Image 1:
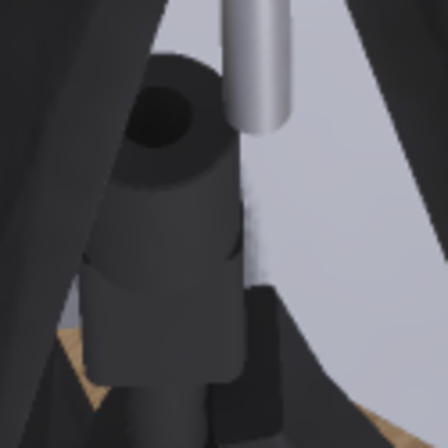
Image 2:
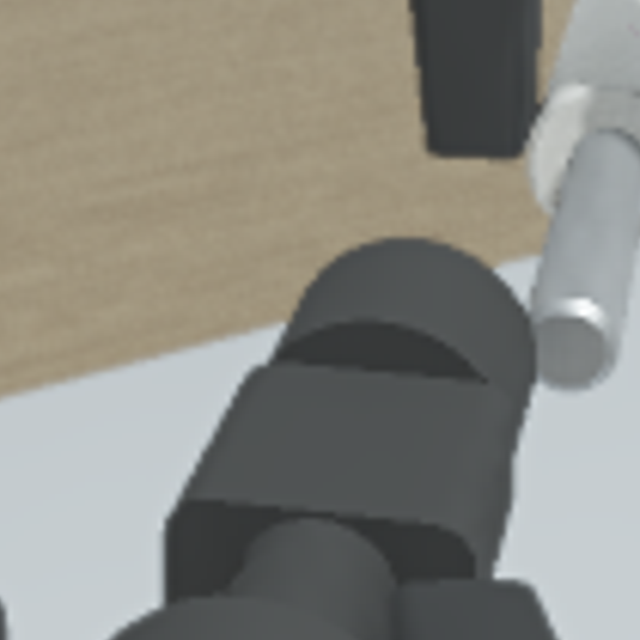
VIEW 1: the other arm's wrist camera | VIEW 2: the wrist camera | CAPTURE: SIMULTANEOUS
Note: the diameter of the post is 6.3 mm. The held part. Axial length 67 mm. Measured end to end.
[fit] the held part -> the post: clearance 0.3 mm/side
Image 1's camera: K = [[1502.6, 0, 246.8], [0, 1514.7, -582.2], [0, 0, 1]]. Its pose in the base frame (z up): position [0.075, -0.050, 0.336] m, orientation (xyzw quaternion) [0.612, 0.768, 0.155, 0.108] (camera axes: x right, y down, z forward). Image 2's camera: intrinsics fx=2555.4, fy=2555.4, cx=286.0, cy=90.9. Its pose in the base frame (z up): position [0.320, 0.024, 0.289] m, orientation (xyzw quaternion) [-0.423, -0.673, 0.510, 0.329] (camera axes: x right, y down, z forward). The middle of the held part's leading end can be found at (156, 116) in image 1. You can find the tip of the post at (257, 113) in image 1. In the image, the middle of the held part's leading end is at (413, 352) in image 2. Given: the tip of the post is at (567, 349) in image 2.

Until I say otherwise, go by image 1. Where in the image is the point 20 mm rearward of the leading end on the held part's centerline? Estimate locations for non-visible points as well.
(161, 266)
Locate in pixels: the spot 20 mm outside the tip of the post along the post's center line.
(261, 269)
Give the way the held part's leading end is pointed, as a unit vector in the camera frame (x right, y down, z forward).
[0.00, -0.91, -0.41]
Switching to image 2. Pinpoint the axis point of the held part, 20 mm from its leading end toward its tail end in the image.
(354, 498)
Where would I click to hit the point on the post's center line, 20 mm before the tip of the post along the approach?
(535, 487)
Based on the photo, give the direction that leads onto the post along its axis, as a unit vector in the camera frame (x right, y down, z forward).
[0.19, -0.27, 0.94]
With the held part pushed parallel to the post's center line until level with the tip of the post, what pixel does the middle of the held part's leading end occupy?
(415, 347)
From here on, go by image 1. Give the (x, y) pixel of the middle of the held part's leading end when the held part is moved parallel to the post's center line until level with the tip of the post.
(155, 110)
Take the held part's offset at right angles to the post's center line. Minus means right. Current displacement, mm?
9.3 mm
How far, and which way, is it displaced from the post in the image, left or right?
9.3 mm left
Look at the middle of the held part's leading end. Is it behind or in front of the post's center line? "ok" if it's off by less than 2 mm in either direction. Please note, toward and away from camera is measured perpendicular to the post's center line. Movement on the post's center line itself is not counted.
ok
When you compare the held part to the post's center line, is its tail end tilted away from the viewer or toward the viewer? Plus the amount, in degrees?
2 deg away
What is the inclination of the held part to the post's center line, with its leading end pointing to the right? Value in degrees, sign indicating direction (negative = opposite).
1
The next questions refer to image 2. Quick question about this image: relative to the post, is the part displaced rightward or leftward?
It's displaced leftward.
